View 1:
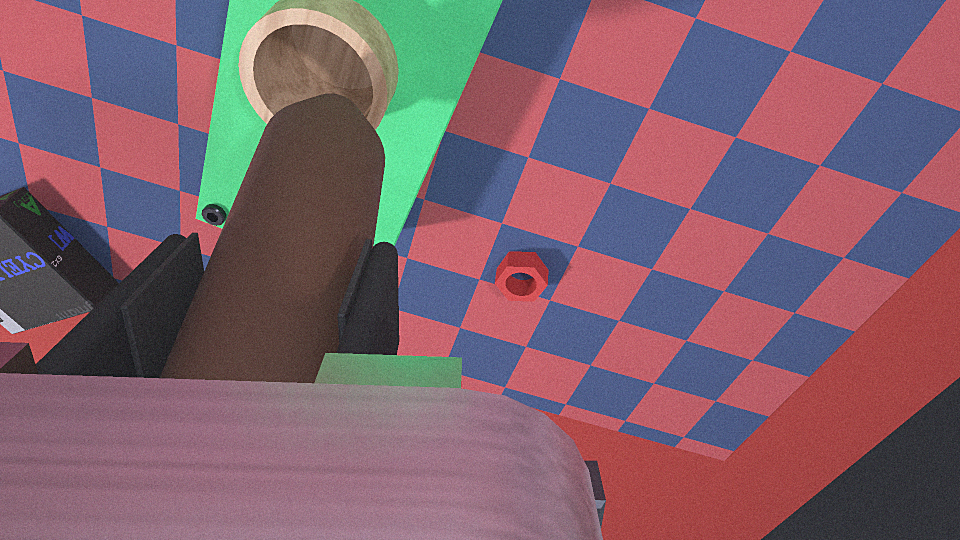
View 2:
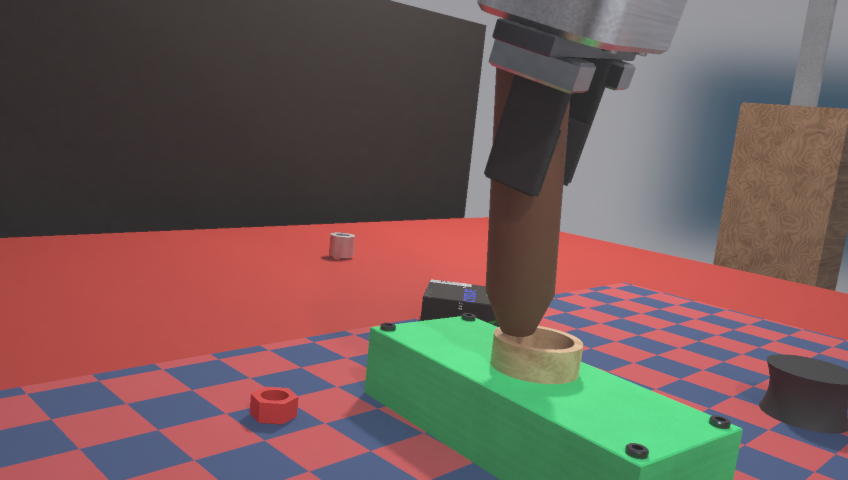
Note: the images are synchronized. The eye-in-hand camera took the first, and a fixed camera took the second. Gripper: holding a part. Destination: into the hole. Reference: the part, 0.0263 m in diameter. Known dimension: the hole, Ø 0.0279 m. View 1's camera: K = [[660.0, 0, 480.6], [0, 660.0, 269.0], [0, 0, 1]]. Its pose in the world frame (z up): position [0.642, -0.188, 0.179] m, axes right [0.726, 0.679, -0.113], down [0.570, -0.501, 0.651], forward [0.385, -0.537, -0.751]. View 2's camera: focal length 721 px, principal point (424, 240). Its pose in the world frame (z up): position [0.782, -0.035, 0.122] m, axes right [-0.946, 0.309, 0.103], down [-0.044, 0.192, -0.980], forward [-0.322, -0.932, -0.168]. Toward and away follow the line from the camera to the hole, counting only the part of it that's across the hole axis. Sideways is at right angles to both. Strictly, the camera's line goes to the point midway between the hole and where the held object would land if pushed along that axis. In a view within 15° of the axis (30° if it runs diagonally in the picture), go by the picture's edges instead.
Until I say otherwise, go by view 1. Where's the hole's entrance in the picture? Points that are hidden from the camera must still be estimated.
(313, 84)
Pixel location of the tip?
(333, 119)
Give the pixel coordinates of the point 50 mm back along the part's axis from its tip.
(295, 259)
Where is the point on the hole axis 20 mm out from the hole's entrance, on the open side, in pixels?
(283, 127)
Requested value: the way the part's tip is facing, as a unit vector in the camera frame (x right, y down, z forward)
[-0.03, -0.67, 0.75]
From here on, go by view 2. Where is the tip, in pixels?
(517, 329)
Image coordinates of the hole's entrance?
(538, 337)
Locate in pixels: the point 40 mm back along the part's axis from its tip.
(523, 230)
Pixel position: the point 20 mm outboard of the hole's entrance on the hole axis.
(545, 287)
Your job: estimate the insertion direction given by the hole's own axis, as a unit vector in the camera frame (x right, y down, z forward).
[-0.10, 0.98, 0.17]
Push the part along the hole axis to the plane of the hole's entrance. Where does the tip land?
(516, 335)
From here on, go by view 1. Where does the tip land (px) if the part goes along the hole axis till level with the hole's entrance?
(336, 114)
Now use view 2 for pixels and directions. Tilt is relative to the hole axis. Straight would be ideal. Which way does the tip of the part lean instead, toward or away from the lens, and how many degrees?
Away from the lens, 8°
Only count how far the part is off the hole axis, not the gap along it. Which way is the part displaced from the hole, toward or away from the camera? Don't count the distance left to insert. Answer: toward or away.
toward
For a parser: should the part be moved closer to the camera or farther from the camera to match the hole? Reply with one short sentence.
It should be moved farther from the camera.
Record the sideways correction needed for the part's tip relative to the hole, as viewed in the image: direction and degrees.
Left, 3°
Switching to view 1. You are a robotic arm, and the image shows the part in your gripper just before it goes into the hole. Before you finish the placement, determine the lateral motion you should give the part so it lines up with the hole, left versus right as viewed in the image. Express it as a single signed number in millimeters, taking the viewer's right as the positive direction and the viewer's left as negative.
-8 mm
